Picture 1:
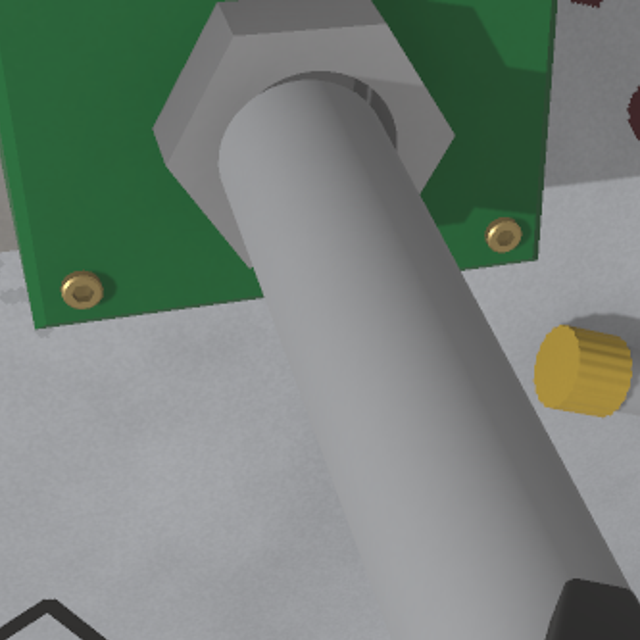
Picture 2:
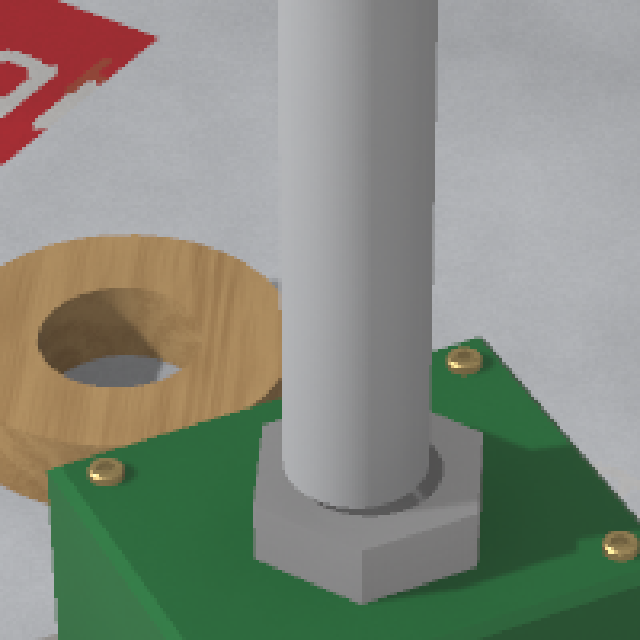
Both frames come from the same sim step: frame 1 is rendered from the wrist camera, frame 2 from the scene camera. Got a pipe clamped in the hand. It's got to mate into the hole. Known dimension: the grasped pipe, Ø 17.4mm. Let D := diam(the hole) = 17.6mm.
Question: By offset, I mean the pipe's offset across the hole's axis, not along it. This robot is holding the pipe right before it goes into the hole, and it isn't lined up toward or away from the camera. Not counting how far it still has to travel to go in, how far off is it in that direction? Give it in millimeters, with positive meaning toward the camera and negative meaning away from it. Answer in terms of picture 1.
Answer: +1 mm
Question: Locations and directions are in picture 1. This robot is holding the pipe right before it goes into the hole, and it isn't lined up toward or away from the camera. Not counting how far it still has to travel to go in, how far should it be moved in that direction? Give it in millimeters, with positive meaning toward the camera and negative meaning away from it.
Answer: -1 mm
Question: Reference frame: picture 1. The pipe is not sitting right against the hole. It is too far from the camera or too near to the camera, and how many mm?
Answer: Too near to the camera, by 1 mm.
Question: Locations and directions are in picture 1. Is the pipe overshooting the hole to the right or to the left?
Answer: left
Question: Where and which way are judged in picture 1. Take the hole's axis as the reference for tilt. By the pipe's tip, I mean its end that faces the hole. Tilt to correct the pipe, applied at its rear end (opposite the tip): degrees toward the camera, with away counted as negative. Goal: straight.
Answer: 2°
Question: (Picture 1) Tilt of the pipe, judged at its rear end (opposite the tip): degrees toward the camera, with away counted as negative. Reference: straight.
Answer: -2°
